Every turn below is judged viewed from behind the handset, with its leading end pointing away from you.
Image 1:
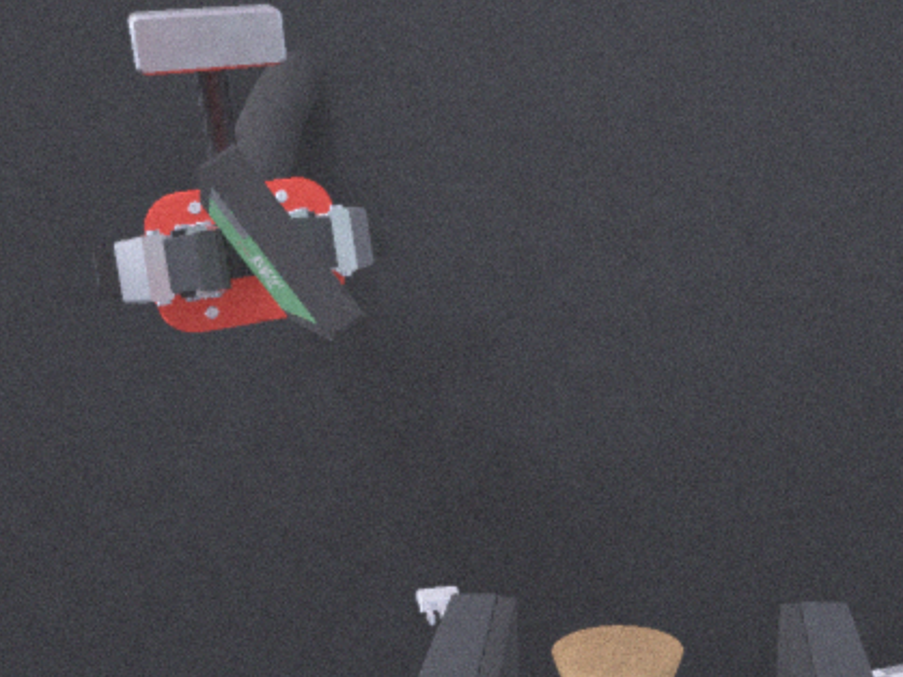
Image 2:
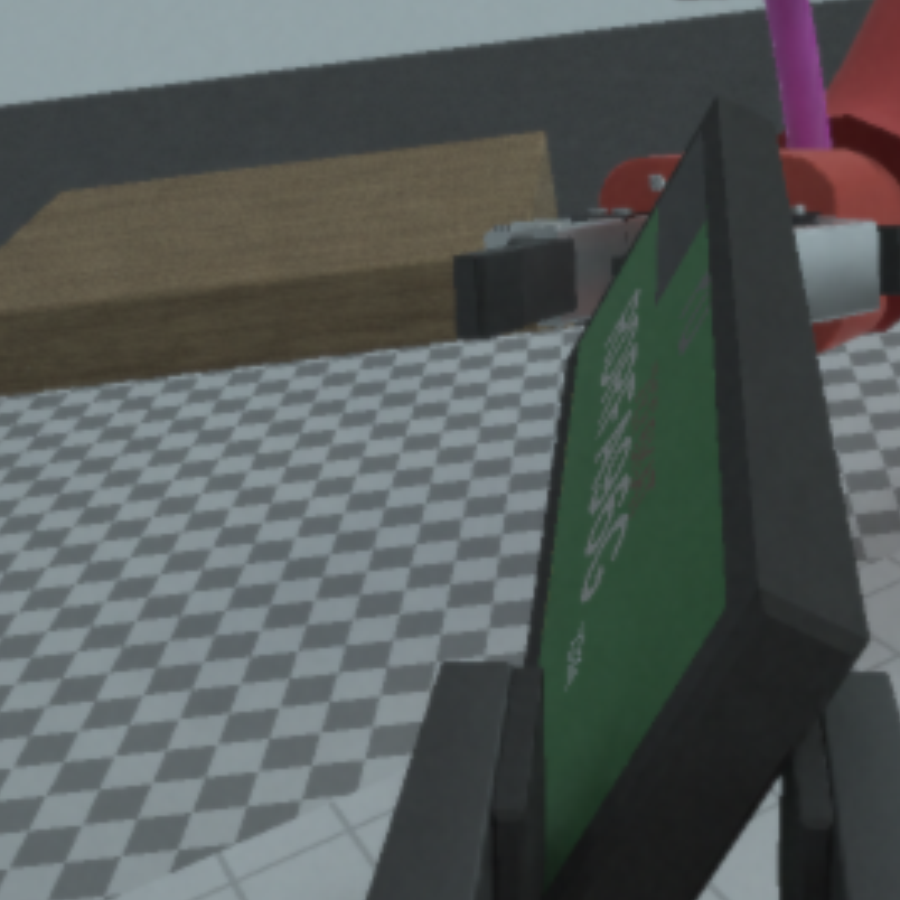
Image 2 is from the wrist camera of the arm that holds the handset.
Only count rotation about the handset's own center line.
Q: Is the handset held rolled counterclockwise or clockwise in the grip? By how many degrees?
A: Clockwise, 27.4 deg
